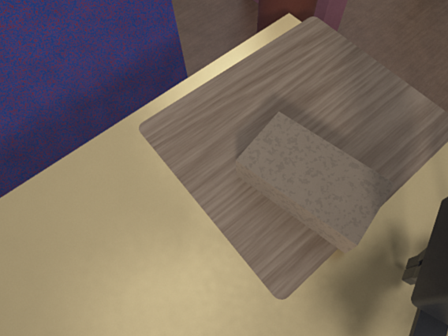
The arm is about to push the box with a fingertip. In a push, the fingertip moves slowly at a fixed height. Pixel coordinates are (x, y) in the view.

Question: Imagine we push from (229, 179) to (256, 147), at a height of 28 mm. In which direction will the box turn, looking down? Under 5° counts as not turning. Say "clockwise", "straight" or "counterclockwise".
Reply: clockwise
